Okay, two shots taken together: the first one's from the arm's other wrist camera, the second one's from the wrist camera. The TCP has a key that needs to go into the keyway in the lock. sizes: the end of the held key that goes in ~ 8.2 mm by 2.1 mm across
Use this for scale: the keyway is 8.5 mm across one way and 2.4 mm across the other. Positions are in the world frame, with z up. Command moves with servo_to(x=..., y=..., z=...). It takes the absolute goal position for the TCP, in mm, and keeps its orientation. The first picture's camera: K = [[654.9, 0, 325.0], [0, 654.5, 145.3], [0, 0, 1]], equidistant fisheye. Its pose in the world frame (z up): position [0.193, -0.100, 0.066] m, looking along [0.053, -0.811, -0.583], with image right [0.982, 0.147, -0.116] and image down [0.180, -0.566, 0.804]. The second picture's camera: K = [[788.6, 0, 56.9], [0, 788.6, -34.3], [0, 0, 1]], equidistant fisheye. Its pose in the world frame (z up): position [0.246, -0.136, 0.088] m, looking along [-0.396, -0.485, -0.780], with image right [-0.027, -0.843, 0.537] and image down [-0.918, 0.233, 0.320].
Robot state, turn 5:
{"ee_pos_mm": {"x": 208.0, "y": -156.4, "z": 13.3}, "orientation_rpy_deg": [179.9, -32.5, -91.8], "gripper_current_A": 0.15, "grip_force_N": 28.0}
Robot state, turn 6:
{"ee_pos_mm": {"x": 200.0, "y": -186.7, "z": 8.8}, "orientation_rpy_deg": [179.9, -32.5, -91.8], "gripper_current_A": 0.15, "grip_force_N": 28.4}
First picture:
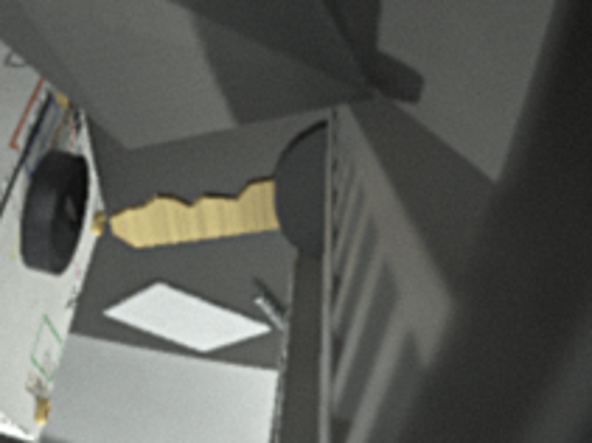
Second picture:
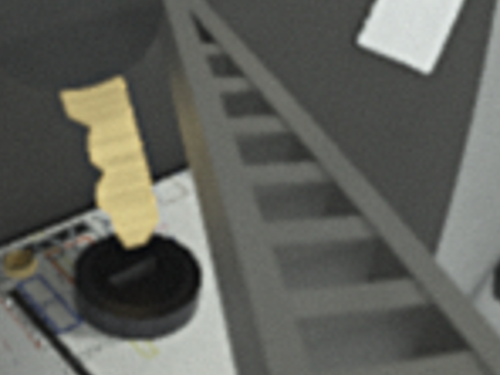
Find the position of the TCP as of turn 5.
{"x": 208.0, "y": -156.4, "z": 13.3}

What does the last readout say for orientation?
[179.9, -32.5, -91.8]

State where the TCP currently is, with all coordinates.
{"x": 200.0, "y": -186.7, "z": 8.8}
